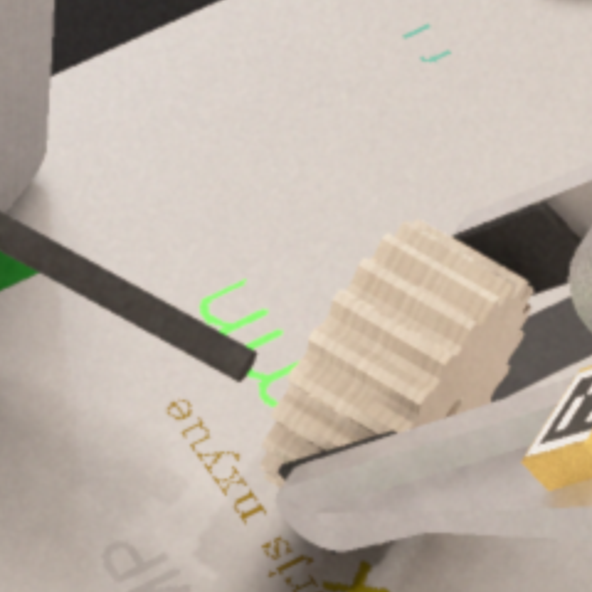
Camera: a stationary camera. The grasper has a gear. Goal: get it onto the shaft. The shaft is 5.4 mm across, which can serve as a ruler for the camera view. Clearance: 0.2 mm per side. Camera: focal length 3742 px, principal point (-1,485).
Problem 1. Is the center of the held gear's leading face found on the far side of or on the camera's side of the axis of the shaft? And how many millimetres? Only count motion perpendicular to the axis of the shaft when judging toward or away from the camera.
Far side, 11.4 mm
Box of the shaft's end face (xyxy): [238, 351, 257, 382]
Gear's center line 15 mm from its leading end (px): (427,399)
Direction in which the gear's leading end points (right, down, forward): [-0.81, -0.50, 0.29]
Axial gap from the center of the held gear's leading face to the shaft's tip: 9.1 mm
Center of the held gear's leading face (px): (343,350)
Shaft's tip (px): (247,367)
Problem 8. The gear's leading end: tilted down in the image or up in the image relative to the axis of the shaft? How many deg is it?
Up, 2 degrees
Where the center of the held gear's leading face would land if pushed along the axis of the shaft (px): (291,322)
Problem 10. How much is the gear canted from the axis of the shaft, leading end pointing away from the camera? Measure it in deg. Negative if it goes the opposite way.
1
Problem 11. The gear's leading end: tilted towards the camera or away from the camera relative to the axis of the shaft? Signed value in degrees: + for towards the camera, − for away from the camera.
-1
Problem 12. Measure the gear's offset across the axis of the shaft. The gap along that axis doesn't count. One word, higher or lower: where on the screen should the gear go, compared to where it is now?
lower
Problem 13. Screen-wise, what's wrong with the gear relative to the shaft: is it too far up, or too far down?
It's too far up on the screen.
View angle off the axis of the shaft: 77 degrees
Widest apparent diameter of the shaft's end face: 36 px
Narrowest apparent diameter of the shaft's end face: 8 px
